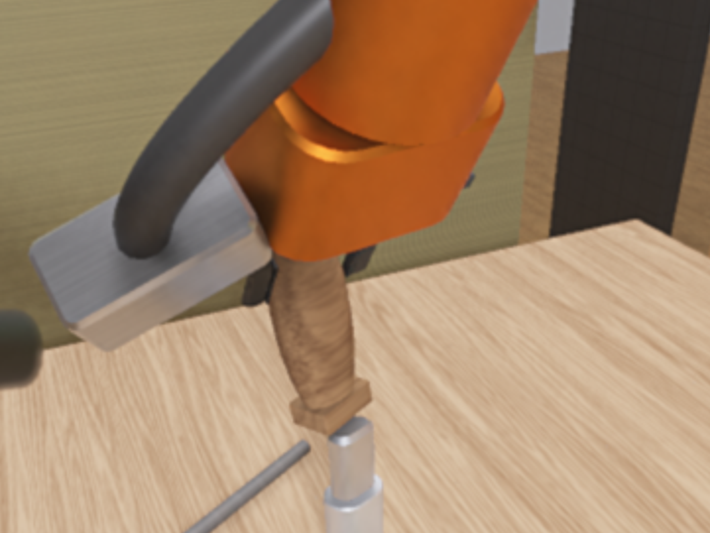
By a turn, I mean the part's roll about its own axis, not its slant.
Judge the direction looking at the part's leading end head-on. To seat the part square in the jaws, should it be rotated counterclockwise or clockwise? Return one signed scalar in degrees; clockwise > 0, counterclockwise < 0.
-17
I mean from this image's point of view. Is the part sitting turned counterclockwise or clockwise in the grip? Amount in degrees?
counterclockwise, 17°
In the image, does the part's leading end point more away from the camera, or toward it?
away
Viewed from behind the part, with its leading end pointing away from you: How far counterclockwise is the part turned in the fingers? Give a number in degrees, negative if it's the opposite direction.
17
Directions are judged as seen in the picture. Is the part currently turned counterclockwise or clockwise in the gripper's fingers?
counterclockwise
